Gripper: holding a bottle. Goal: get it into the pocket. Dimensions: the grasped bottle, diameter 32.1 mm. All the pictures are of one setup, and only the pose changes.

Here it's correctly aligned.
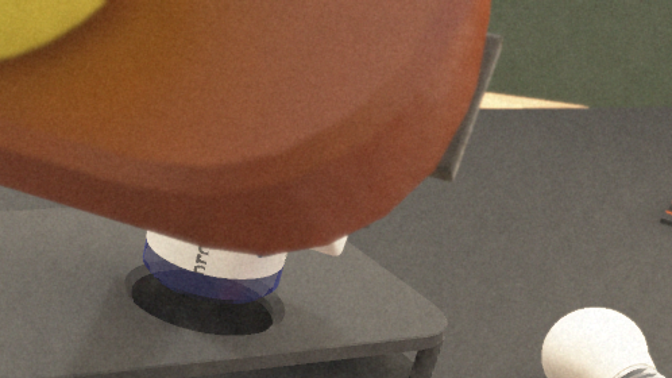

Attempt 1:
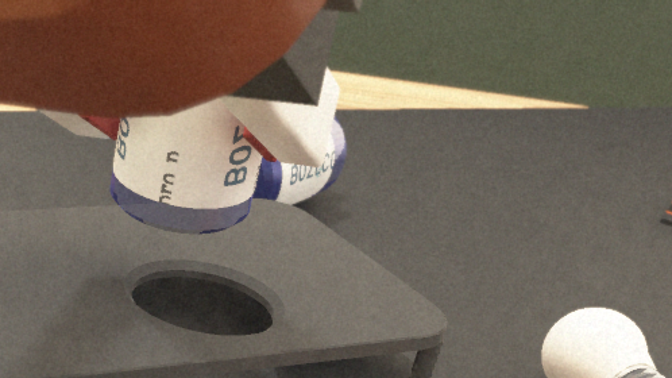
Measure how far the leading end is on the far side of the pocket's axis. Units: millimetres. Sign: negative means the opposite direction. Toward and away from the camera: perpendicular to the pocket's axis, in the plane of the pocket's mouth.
0.5
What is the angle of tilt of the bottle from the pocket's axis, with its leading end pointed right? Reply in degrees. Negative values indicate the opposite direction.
1
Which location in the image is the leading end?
(178, 205)

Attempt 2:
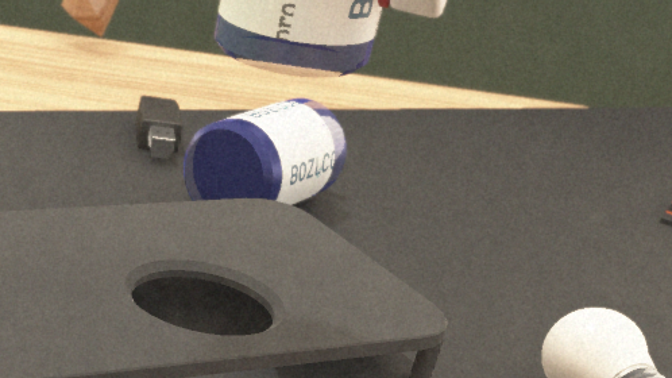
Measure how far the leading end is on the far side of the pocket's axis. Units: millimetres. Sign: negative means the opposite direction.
-2.3
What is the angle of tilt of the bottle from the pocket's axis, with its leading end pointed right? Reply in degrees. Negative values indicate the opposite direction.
1
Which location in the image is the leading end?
(288, 56)

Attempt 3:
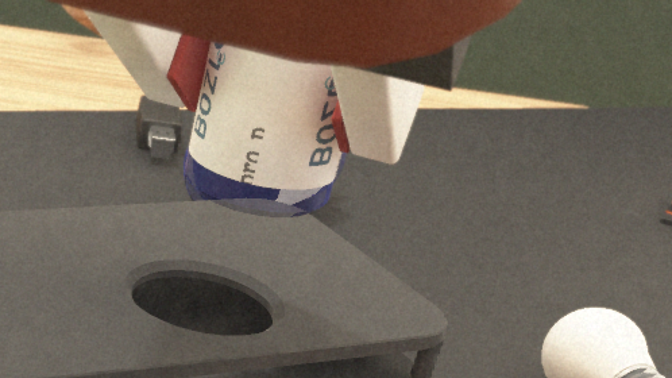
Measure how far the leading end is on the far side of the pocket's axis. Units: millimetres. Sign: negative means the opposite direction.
-3.0
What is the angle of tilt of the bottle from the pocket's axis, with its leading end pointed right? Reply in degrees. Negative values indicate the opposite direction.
0
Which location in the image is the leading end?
(254, 191)

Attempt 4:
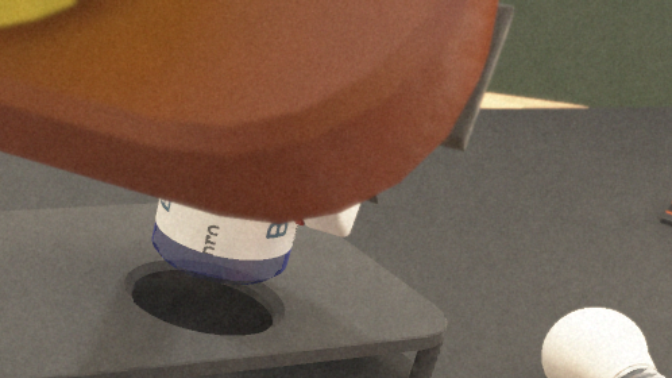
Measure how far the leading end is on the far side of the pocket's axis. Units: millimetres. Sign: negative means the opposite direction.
4.9
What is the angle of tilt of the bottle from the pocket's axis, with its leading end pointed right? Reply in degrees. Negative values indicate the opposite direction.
0
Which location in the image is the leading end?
(217, 257)

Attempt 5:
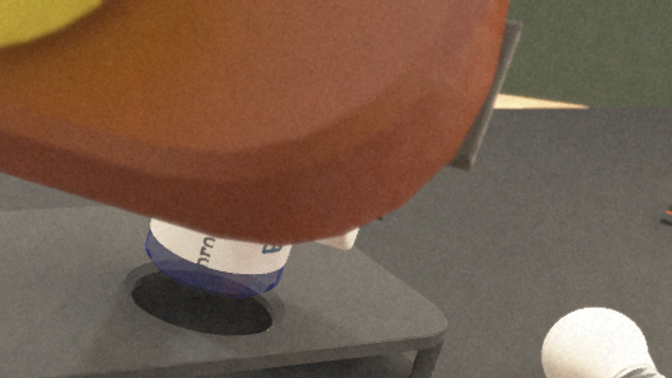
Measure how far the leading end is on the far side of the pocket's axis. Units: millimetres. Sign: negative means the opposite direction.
-0.6
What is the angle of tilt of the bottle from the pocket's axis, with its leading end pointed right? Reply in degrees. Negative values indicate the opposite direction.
-4
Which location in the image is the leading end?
(210, 267)

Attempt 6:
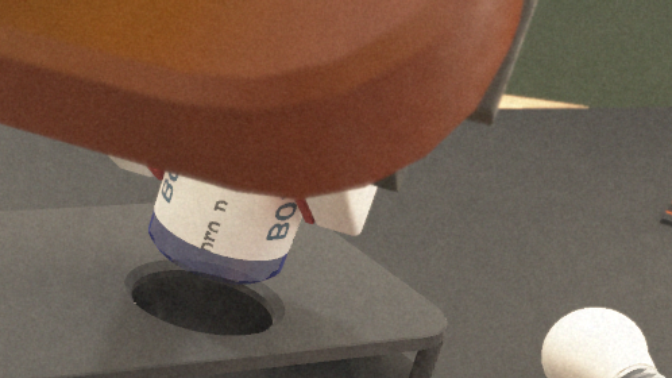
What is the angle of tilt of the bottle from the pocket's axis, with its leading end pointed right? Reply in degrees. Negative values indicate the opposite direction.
-6
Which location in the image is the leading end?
(212, 253)

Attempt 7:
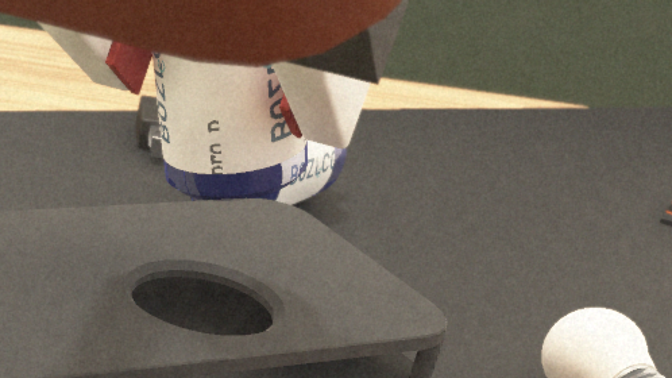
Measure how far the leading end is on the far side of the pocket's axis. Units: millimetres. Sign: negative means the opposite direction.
6.5
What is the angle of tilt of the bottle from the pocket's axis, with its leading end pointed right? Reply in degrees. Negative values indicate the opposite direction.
16
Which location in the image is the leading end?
(236, 175)
